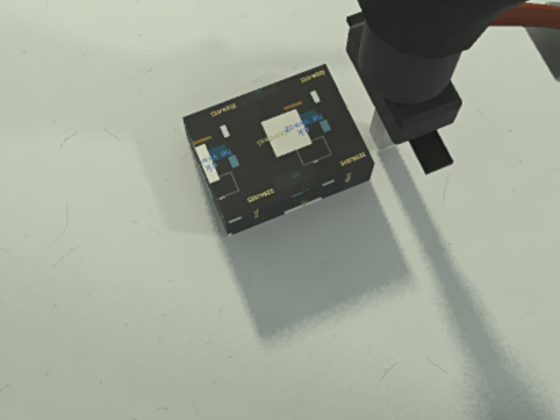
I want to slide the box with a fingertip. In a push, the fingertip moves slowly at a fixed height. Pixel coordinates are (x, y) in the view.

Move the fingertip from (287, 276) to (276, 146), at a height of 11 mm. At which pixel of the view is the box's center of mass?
(277, 149)

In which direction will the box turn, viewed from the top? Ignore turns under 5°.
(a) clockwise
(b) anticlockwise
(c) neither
c
